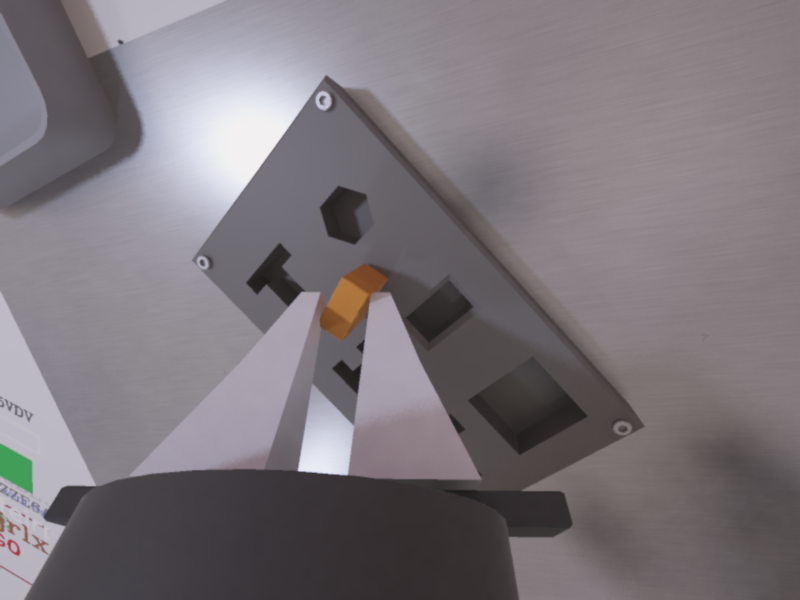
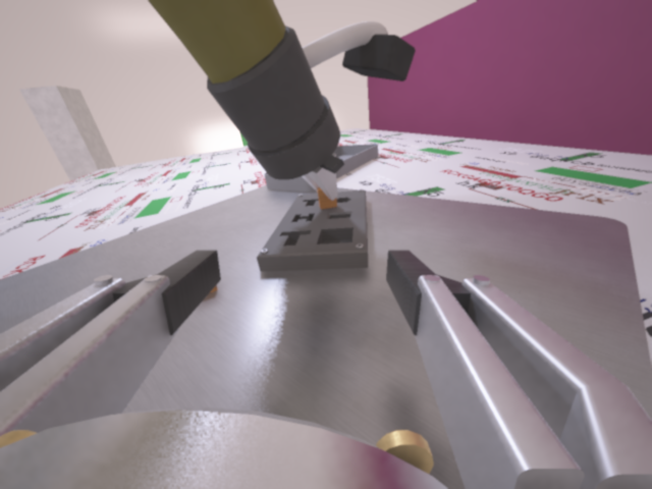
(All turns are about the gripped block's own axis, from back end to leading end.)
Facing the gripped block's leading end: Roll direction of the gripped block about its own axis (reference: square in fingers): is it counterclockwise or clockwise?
counterclockwise
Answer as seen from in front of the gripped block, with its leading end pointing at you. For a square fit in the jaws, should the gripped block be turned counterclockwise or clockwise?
clockwise
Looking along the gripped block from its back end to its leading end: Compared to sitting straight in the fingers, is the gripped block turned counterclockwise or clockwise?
clockwise
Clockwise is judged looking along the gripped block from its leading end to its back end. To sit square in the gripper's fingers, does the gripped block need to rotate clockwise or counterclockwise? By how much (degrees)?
31° clockwise
